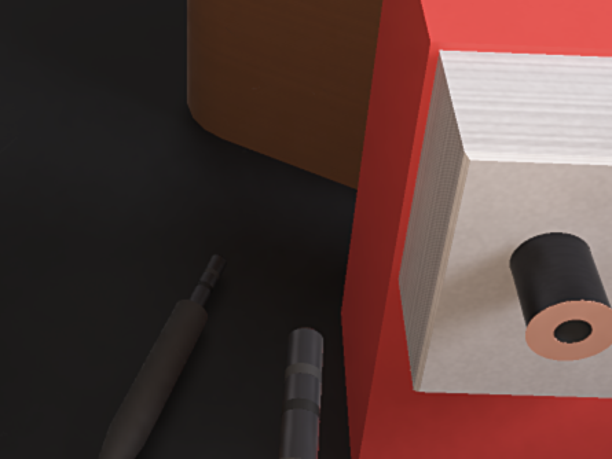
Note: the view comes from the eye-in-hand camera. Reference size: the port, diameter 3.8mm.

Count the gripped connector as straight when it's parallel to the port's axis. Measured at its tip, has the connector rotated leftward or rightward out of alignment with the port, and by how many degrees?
Rightward, 5.2°
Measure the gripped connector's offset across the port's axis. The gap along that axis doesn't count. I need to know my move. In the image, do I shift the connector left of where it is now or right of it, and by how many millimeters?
Right of it, 26 mm
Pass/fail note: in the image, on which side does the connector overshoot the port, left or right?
Left
